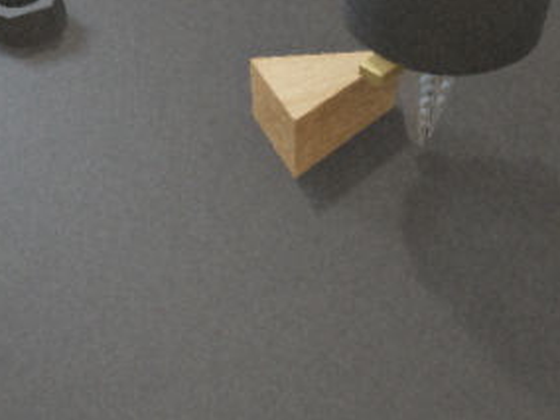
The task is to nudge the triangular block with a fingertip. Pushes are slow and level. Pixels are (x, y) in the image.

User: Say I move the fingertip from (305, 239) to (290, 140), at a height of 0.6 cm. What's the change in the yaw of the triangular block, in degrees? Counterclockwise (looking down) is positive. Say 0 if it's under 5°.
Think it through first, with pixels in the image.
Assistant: In the image, it goes mostly up.
The center of mass is at (316, 104). Projected to the push's height, it's at (315, 121).
The push's line passes left of the center of mass.
Pushing up, left of the center of mass, turns it clockwise.
Answer: -25
